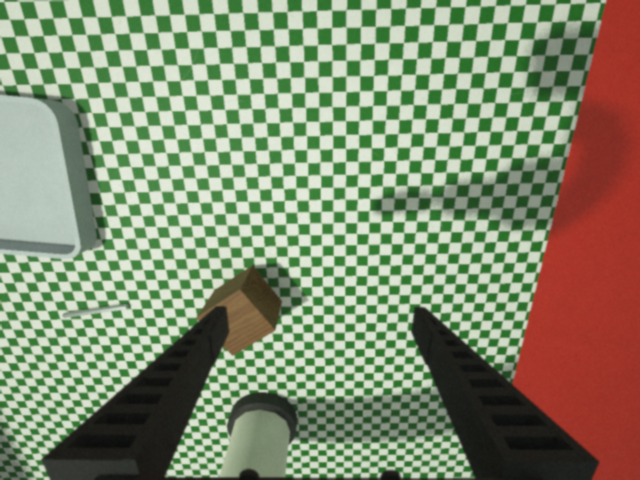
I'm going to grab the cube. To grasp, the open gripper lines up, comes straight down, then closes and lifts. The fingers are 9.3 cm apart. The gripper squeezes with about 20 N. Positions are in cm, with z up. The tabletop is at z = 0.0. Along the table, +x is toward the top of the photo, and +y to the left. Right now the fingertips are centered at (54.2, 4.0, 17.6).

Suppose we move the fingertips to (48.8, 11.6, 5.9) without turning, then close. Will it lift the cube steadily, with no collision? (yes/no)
no

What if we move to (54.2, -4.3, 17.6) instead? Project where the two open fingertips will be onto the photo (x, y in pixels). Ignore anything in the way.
(394, 319) and (578, 320)

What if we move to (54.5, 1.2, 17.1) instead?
(284, 308) and (464, 309)

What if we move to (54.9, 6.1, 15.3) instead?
(201, 284) and (365, 284)

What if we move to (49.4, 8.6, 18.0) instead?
(152, 397) and (322, 398)

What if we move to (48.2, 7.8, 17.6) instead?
(172, 408) and (335, 408)

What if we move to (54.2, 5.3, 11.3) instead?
(235, 266) and (368, 267)

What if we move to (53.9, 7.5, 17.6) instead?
(160, 323) and (343, 323)

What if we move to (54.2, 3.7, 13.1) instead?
(252, 278) and (397, 279)
